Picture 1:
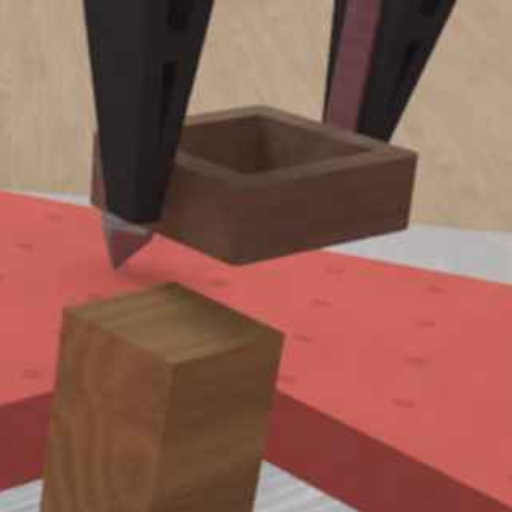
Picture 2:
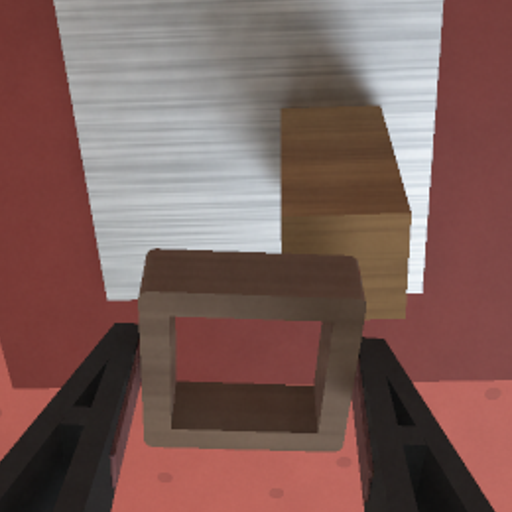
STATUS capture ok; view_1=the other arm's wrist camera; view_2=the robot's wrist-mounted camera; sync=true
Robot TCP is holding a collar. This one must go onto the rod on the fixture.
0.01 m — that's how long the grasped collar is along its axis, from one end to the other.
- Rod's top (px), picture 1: [173, 320]
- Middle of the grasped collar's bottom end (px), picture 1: [245, 216]
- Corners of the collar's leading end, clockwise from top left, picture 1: [85, 204], [255, 173], [412, 229], [234, 268]
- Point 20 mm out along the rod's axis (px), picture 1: [197, 164]
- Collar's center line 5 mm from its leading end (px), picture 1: [249, 178]
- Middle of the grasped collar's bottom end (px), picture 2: [248, 331]
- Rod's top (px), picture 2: [345, 269]
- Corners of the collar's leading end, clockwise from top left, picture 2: [145, 246], [359, 254], [336, 404], [151, 398]
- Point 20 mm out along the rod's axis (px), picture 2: [355, 352]
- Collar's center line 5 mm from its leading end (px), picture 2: [248, 354]
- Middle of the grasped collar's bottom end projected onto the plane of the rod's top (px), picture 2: [250, 292]
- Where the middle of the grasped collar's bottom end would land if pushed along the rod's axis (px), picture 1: [233, 289]

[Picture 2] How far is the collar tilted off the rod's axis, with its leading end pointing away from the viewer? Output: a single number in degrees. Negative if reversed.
-4

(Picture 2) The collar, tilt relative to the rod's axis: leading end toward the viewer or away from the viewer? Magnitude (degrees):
4° toward

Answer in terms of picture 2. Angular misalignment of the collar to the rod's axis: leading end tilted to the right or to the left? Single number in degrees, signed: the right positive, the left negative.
-2

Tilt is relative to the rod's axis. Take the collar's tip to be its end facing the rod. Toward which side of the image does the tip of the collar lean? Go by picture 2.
Left

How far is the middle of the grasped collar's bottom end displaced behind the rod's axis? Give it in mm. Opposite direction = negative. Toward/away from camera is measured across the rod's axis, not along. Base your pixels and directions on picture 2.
4

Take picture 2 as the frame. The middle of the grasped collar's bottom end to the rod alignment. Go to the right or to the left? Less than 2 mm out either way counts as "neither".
Right

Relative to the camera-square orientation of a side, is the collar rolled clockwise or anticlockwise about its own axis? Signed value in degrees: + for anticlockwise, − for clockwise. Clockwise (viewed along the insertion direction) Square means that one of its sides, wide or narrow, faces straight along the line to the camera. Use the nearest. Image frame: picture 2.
-3
